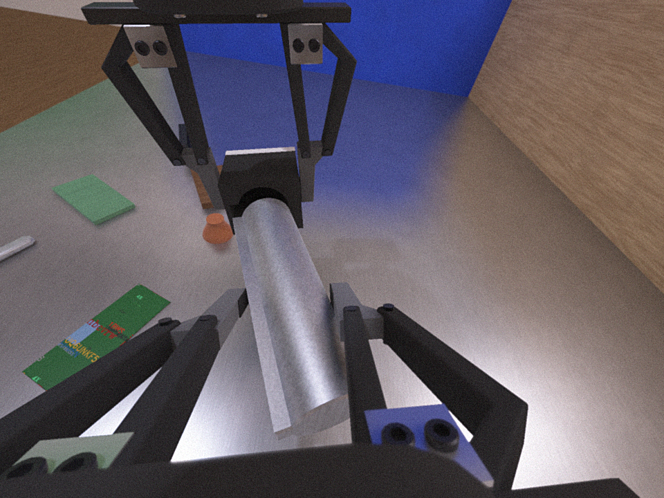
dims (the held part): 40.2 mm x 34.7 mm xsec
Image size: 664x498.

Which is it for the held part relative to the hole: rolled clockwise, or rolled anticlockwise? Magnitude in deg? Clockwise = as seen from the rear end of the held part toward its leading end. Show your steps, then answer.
Across its leading end, its midline runs from (238, 221) to (292, 215)
Matched to the hole, that would run from (239, 224) to (292, 212)
So it's rolled about 6° clockwise
So: clockwise, 6 deg
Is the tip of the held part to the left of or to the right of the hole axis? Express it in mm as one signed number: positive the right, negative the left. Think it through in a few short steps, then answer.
Leading end at (266, 218), hole at (264, 208)
Gap along the axis ≈ 12.8 mm
Pushed straight in, it lands at (266, 207)
Its miss has a component of 2.4 px to the right
Scale that way ≈ 1.38 px/mm
Offset = 2.4 / 1.38 = 1.7 mm
So: 1.7
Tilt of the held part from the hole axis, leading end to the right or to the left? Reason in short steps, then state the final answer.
Leading end at (266, 218)
50 mm back along its center line: (283, 267)
If it were straight, that would be at (266, 270)
The difference has a component of 17.1 px to the right
At about 1.73 px/mm, that's 17.1 / 1.73 = 9.9 mm
Its rear end leans asin(9.9 / 50) = 11° that way, so its leading end points to the left
So: left
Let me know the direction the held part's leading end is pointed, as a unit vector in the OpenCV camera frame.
[-0.35, -0.66, 0.66]
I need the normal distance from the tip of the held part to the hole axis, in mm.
1.9 mm
